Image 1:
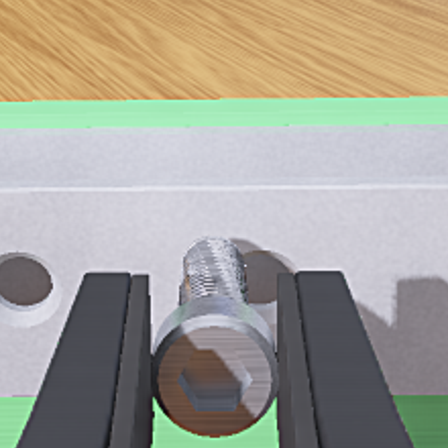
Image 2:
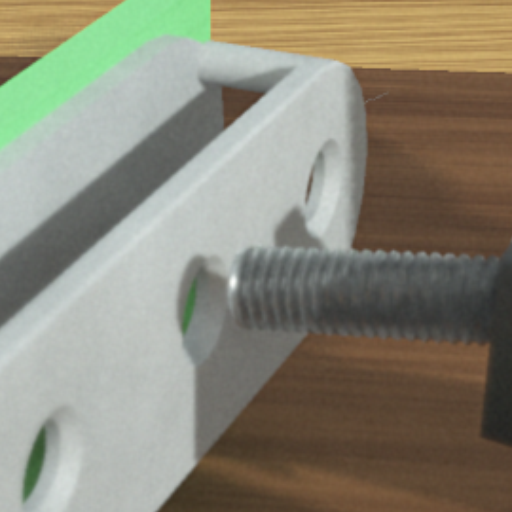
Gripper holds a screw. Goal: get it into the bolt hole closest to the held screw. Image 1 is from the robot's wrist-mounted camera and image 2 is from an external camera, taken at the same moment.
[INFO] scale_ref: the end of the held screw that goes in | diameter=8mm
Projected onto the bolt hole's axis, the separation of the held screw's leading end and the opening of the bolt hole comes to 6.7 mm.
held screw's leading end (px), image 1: (213, 265)
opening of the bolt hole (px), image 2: (205, 311)
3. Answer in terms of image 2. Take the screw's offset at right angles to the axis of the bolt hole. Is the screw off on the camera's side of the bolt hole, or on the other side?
the camera's side
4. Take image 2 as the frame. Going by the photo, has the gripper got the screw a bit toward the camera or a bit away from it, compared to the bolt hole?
A bit toward the camera, 9.0 mm.
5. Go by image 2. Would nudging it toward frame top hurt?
Yes
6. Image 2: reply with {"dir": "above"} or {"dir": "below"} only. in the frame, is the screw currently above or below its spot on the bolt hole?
{"dir": "above"}
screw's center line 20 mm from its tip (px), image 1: (214, 331)
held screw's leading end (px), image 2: (244, 286)
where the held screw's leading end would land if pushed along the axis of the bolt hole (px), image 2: (178, 272)
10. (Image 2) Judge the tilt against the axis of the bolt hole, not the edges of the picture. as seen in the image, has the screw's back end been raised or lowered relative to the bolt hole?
it's been raised.
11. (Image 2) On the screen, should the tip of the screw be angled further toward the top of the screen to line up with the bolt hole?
Yes
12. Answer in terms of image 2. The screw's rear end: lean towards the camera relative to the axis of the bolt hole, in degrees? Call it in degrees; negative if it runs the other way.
4.3
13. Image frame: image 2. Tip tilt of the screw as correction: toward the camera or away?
As correction, the tip should be tilted 4.3° toward the camera.
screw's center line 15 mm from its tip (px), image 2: (399, 295)
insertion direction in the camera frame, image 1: [0.02, -0.28, 0.96]
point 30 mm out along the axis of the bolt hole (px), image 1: (274, 436)
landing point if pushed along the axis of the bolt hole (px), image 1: (212, 239)
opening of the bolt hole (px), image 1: (261, 288)
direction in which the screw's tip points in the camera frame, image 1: [0.02, -0.12, 0.99]
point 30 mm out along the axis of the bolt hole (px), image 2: (508, 379)
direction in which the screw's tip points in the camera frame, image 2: [-0.85, -0.01, 0.53]
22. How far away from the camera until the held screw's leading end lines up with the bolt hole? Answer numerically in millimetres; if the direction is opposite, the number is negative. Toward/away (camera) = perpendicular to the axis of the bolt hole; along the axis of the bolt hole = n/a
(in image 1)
7.4
